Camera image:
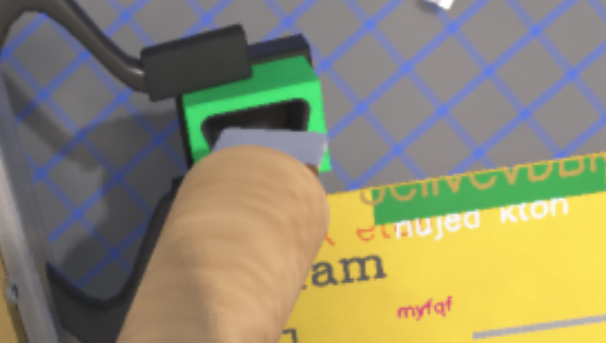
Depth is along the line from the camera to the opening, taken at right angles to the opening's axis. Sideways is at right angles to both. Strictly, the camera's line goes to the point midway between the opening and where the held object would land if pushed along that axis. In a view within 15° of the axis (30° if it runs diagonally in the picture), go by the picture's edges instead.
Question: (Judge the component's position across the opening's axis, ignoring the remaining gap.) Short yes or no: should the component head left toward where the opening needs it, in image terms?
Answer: Yes
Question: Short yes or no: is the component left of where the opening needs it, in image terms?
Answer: No
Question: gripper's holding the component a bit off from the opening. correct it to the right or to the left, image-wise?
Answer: to the left
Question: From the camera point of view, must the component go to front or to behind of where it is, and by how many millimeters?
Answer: To behind, 1.9 mm
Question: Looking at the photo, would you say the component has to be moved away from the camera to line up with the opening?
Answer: Yes
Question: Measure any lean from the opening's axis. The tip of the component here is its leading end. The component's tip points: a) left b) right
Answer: b
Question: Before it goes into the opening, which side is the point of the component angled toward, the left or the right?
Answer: It's angled toward the right.
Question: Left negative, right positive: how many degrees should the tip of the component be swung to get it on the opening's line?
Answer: -17°
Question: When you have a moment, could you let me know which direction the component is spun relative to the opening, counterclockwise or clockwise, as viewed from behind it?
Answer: Clockwise
